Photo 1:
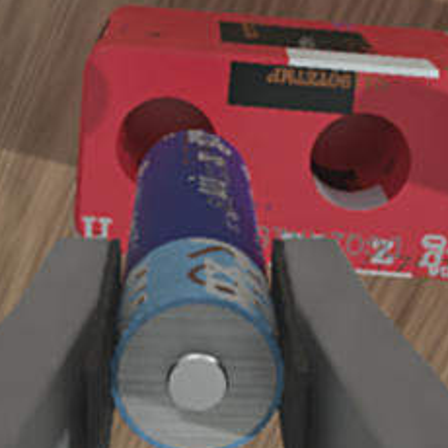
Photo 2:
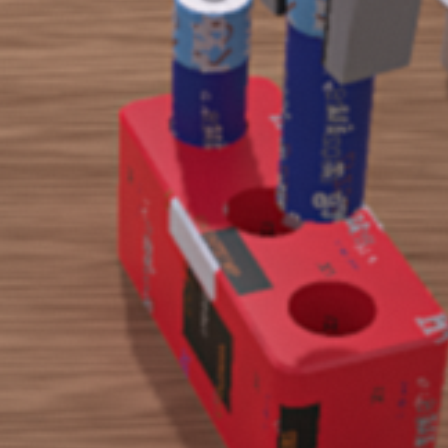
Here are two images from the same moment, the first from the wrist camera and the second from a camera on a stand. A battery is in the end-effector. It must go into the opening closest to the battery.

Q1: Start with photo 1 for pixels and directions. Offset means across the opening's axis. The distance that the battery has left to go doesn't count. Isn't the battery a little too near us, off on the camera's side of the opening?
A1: Yes
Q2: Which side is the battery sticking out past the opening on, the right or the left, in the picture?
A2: right
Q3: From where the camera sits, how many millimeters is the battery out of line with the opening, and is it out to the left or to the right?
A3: 6 mm, to the right
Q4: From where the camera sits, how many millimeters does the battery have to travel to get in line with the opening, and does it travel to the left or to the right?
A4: 6 mm, to the left
